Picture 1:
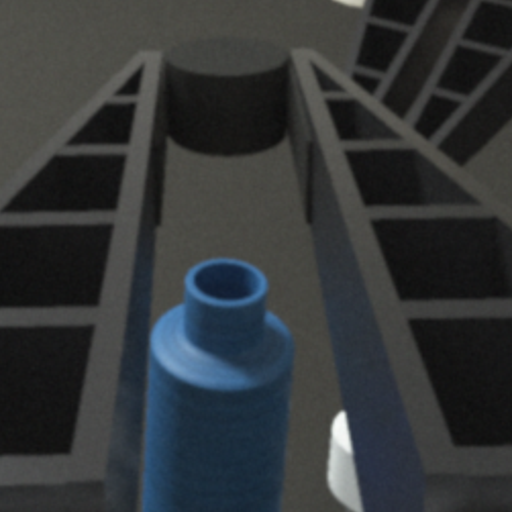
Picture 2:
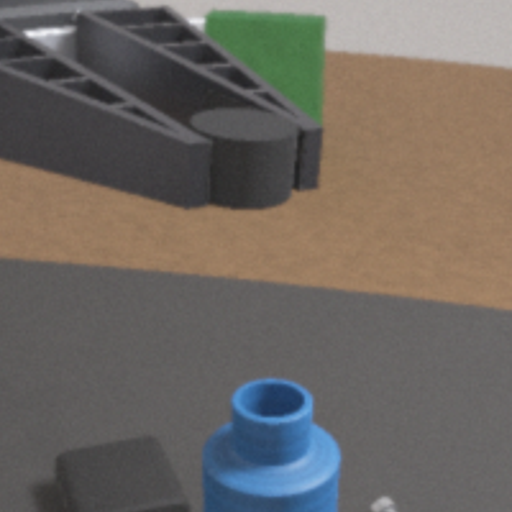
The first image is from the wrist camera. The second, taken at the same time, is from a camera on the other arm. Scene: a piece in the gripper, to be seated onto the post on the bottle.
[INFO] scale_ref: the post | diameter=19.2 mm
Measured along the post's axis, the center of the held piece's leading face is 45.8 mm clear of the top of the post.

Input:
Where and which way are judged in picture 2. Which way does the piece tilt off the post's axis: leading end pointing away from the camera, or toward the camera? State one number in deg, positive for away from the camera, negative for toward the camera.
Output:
-1
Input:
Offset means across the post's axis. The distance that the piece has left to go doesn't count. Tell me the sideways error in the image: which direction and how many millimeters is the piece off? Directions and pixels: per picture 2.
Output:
Left, 8.2 mm
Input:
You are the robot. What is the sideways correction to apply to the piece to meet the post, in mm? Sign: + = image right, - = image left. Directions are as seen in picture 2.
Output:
+8.2 mm
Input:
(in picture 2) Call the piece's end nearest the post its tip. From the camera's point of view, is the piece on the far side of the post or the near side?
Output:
The far side
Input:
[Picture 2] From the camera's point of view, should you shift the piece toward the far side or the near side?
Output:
The near side
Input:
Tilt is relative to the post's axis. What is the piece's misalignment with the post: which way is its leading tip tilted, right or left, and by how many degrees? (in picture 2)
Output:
Left, 4 degrees
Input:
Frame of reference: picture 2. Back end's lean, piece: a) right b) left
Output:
a
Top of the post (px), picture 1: [226, 281]
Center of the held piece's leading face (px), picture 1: [227, 132]
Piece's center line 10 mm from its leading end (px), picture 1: [227, 85]
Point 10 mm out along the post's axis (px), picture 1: [229, 242]
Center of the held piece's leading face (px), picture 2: [238, 191]
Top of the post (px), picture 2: [272, 399]
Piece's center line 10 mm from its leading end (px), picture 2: [242, 150]
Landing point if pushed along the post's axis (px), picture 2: [238, 361]
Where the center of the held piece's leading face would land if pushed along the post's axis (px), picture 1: [214, 331]
